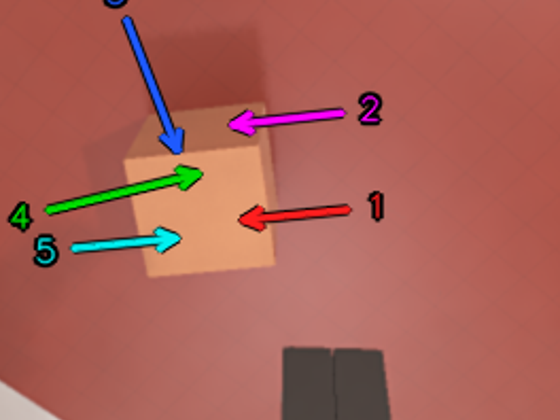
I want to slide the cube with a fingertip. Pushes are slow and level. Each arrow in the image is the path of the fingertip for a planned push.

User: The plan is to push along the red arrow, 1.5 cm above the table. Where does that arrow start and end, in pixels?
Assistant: From (347, 209) to (243, 219)

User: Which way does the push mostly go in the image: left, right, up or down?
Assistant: left

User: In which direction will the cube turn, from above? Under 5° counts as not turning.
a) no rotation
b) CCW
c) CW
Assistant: c
